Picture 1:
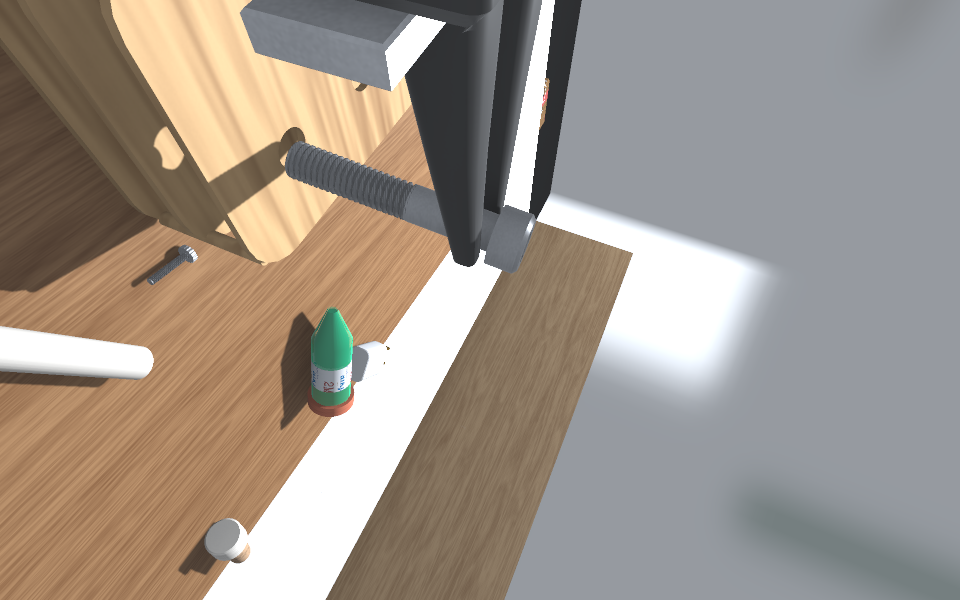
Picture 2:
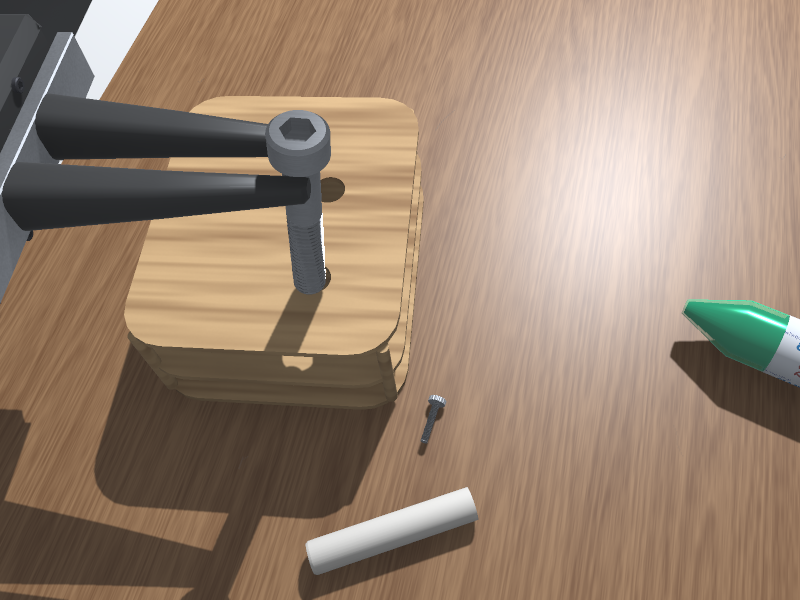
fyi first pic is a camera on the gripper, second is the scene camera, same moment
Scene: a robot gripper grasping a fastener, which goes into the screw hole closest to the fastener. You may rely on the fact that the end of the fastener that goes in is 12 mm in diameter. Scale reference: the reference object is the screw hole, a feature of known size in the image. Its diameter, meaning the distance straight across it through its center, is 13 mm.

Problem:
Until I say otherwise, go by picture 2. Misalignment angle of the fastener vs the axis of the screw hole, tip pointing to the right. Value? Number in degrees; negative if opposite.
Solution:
-8
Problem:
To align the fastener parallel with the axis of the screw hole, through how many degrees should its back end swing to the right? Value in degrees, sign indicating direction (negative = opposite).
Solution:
-8
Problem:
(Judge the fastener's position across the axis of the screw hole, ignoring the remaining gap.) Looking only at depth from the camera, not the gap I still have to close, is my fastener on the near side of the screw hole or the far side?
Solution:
It's on the near side.
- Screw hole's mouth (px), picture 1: (292, 147)
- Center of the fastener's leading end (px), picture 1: (295, 159)
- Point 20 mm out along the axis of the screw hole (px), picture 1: (346, 166)
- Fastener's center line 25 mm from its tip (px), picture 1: (368, 186)
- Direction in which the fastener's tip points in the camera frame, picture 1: [-0.93, -0.36, 0.09]
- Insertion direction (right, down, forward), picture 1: [-0.91, -0.35, 0.22]
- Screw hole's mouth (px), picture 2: (313, 278)
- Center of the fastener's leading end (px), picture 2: (309, 282)
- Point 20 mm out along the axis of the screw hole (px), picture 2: (304, 247)
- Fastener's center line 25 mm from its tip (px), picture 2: (306, 240)
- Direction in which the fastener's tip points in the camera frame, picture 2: [-0.05, 0.55, 0.83]
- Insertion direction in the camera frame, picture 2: [0.07, 0.51, 0.86]
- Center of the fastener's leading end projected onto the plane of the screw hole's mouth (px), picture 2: (311, 287)
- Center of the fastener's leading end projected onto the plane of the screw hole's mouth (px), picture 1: (284, 155)
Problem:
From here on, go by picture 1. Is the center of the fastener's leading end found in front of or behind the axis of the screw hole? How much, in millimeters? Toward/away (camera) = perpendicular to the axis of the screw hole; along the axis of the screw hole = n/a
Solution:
2.8 mm in front
